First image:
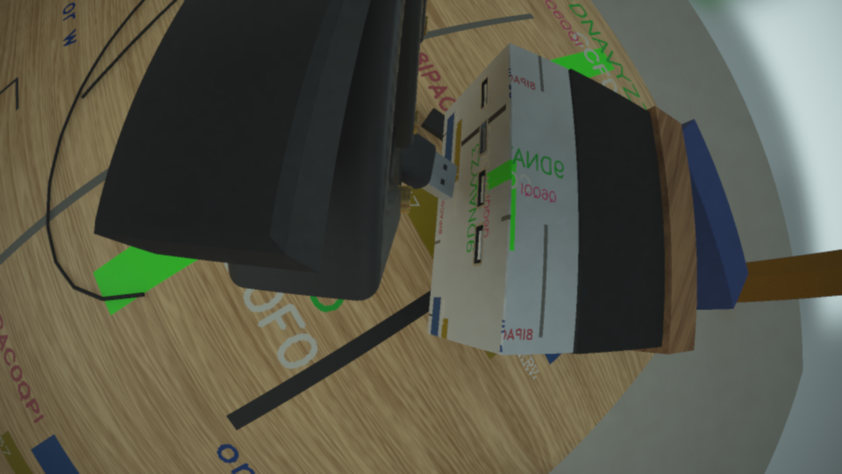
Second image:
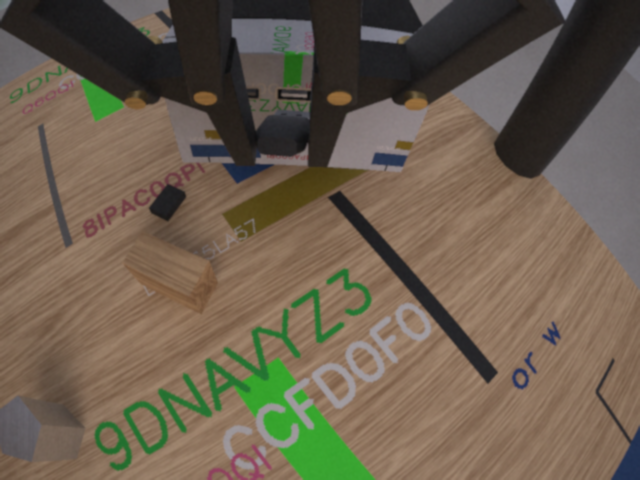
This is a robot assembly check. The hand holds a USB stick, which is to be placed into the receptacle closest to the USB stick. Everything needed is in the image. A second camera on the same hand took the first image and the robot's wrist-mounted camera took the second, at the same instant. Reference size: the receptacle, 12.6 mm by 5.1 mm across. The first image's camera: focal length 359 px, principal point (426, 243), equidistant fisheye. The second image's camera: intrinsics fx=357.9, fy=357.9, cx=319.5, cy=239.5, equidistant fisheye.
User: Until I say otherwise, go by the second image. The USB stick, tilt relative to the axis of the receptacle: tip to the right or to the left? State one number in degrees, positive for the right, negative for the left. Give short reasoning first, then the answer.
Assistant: Tip at (293, 116)
30 mm back along its center line: (277, 145)
If it were straight, that would be at (290, 182)
The difference has a component of 14.2 px to the left
At about 3.45 px/mm, that's 14.2 / 3.45 = 4.1 mm
Its tail end leans asin(4.1 / 30) = 8° that way, so its tip points to the right
=> +8
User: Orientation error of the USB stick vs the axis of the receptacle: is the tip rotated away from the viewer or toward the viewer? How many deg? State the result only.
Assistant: 25° away
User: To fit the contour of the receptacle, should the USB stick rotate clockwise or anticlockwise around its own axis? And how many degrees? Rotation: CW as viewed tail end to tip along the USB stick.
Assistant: 3° clockwise
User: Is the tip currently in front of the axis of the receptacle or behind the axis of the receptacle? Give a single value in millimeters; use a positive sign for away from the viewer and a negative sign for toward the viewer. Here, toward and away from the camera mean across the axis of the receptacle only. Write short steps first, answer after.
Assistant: The second image: tip at (293, 116), receptacle at (294, 94)
The first image: tip at (450, 183), receptacle at (481, 188)
Let g be the gap along the axis, d the offset away from the second image's camera, and s the offset to the right in the second image
s ≈ 0.3 mm
In the second image it looks 7.8 mm out along the axis: 0.62 g + 0.79 d = 7.8
In the first image it looks 10.4 mm out along the axis: 0.9 g + 0.41 d - 0.16 s = 10.4
Solving: g = 11.1 mm, d = 1.2 mm
=> +1.2
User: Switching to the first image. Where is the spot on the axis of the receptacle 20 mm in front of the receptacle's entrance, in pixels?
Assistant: (426, 176)
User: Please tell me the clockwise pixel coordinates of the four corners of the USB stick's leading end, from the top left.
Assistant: (447, 169), (457, 166), (452, 198), (442, 200)
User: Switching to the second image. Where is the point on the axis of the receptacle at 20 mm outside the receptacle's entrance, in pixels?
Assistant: (292, 131)
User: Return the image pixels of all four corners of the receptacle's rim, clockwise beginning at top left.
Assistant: (277, 88), (311, 90), (310, 100), (277, 99)
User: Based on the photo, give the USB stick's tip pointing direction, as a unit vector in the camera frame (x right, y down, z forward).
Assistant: [0.09, -0.58, 0.81]
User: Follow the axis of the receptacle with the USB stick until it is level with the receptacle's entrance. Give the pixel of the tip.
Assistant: (294, 97)
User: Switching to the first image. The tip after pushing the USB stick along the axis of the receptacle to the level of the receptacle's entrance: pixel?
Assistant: (479, 189)
